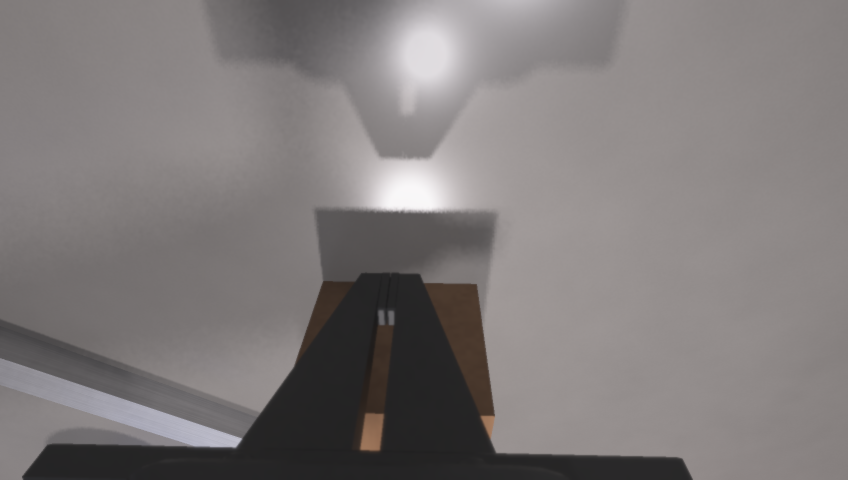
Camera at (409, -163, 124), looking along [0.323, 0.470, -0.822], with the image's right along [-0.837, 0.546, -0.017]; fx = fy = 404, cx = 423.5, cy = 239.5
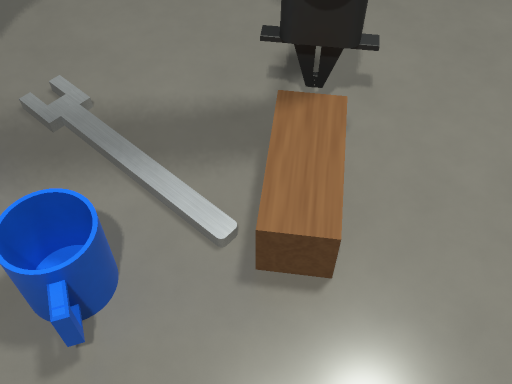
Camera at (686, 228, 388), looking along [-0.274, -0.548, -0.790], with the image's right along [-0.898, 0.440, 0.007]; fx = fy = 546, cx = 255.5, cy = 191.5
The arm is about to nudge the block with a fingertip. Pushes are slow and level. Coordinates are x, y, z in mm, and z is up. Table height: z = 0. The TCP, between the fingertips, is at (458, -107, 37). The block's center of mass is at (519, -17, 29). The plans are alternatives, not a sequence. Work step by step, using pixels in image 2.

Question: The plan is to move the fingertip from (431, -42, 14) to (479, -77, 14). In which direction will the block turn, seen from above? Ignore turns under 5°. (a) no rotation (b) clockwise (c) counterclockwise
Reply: Center of mass: (303, 178)
Path: (371, 137) to (308, 129)
Looking along the push, its line passes 73 mm right of the center of mass.
Pushing on the right turns it counterclockwise.
Answer: c

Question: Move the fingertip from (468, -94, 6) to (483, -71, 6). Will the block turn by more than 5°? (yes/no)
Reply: Center of mass: (303, 178)
Path: (309, 120) to (307, 141)
The line of the push goes through the center of mass.
That leaves almost no lever to turn it.
Answer: no

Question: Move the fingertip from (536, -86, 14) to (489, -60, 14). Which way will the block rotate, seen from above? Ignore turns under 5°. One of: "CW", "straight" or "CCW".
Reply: Center of mass: (303, 178)
Path: (250, 142) to (307, 145)
Looking along the push, its line passes 52 mm left of the center of mass.
Pushing on the left turns it clockwise.
Answer: CW

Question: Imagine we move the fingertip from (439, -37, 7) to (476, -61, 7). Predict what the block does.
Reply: Center of mass: (303, 178)
Path: (365, 149) to (318, 144)
Looking along the push, its line passes 61 mm right of the center of mass.
Pushing on the right turns it counterclockwise.
Answer: It slides, and turns counterclockwise by about 20° (seen from above).

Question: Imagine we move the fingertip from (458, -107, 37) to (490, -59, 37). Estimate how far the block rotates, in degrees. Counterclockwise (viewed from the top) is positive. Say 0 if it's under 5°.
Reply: Center of mass: (303, 178)
Path: (314, 85) to (309, 128)
Looking along the push, its line passes 1 mm left of the center of mass.
That leaves almost no lever to turn it.
Answer: 0

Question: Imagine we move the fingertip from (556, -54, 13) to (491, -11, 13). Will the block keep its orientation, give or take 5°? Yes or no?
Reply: Center of mass: (303, 178)
Path: (245, 174) to (333, 183)
Looking along the push, its line passes 11 mm left of the center of mass.
Pushing on the left turns it clockwise.
Answer: No
